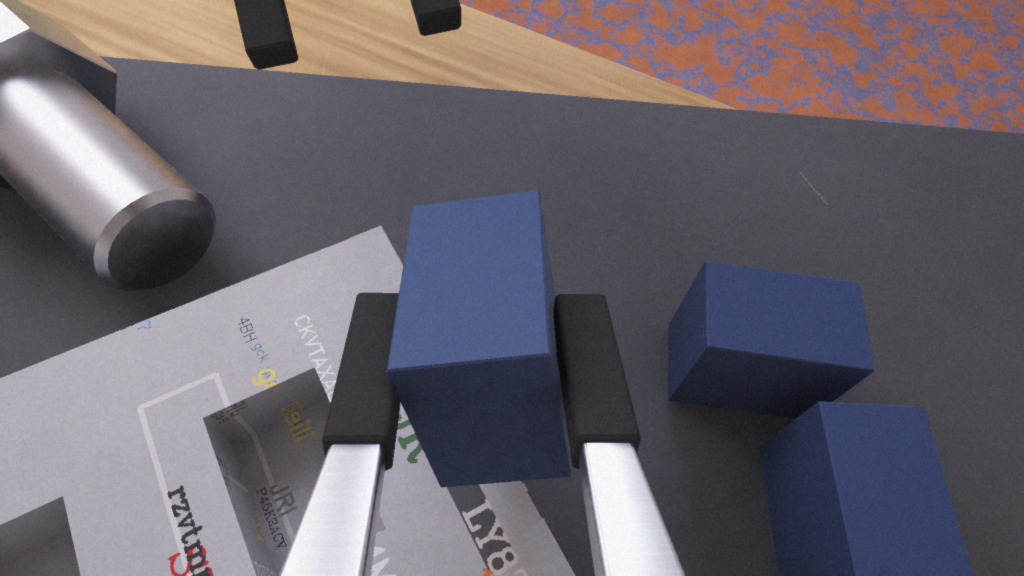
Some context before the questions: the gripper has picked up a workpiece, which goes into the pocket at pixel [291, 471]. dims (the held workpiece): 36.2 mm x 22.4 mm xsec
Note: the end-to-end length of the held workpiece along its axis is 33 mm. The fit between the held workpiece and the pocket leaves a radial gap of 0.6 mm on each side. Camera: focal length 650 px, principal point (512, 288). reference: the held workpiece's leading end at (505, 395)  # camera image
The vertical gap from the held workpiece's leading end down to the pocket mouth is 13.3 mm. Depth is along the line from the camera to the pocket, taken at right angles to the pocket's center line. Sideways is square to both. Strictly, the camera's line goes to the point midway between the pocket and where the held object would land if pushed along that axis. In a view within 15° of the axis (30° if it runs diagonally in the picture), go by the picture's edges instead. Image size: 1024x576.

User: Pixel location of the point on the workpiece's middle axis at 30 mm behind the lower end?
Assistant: (475, 284)

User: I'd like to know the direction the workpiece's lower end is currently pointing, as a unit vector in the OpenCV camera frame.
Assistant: [0.15, 0.69, 0.70]

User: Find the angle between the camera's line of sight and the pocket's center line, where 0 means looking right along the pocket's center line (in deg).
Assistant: 20.6°

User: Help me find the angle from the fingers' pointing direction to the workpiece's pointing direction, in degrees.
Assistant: 82.5°

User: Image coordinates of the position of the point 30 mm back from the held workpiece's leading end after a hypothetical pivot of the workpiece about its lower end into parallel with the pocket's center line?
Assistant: (513, 323)

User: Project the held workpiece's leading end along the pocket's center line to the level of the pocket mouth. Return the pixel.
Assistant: (502, 418)

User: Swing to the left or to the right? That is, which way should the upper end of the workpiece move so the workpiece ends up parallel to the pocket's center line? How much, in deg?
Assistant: Right, 5.0°

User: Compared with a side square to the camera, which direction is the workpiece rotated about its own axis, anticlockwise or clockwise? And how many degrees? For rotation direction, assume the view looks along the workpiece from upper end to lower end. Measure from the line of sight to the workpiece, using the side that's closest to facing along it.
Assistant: Clockwise, 12.2°

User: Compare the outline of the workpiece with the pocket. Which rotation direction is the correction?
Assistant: Counterclockwise

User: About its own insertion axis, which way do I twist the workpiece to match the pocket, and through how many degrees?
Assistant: Counterclockwise, through 27.9 degrees.

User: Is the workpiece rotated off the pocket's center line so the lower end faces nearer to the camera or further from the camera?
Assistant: Nearer

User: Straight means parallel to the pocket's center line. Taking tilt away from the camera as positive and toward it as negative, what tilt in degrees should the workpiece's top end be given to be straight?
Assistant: -17.8°

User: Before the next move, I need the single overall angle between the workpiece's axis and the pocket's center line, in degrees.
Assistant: 18.5°
